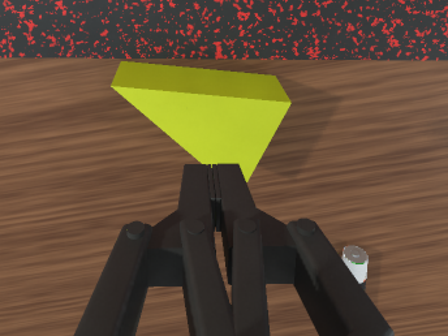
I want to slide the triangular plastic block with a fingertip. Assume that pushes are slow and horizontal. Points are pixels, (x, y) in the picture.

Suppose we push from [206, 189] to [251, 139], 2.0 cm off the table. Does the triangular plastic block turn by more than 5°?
Yes.
